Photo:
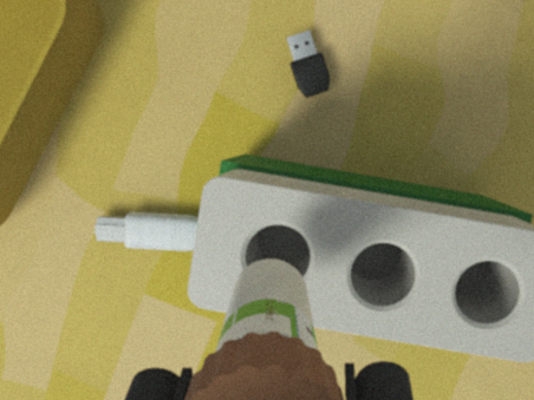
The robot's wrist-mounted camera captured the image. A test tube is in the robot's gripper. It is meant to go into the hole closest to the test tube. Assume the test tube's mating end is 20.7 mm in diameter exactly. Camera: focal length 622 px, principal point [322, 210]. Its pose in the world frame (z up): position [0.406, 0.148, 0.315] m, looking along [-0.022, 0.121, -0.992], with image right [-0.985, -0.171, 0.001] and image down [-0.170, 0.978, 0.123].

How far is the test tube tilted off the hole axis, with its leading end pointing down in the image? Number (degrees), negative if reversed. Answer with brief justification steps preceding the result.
Leading end at [270, 294]
50 mm back along its center line: [267, 358]
If it were straight, that would be at [249, 358]
The difference has a component of 0.3 px down in the image
At about 4.78 px/mm, that's 0.3 / 4.78 = 0.1 mm
Its tail end leans asin(0.1 / 50) = 0° that way
Final answer: 0

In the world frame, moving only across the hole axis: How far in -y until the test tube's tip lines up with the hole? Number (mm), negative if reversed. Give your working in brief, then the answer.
Move right ≈ 0.1 mm, along [-0.99, -0.17, 0.00]
Move down in the image ≈ -4.9 mm, along [-0.17, 0.99, 0.00]
y: 0.1 × -0.17 + -4.9 × 0.99 = -4.9 mm
Final answer: 4.9

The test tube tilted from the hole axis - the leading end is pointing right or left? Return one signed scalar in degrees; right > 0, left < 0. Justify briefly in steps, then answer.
Leading end at [270, 294]
50 mm back along its center line: [267, 358]
If it were straight, that would be at [249, 358]
The difference has a component of 17.6 px right
At about 4.97 px/mm, that's 17.6 / 4.97 = 3.5 mm
Its tail end leans asin(3.5 / 50) = 4° that way, so its leading end points left
Final answer: -4

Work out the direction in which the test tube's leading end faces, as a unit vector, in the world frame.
[0.07, 0.01, -1.00]

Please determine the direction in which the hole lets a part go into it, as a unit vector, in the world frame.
[0.00, 0.00, -1.00]

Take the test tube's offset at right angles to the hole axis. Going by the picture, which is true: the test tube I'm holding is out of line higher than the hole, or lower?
lower

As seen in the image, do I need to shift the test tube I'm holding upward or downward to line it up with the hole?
upward
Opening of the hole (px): [277, 257]
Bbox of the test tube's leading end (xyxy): [236, 261, 303, 326]
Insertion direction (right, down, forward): [0.00, -0.12, 0.99]
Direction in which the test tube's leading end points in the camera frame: [-0.07, -0.12, 0.99]
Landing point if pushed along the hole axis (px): [277, 272]
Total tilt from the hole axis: 4°
